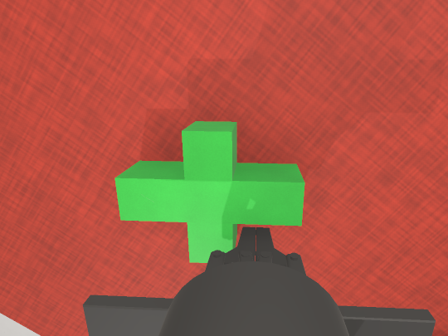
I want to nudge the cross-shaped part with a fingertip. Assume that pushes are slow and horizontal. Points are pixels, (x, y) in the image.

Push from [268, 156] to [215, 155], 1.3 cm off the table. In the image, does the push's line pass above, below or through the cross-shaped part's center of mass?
Above it

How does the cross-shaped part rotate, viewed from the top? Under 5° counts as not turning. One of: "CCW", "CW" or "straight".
CCW
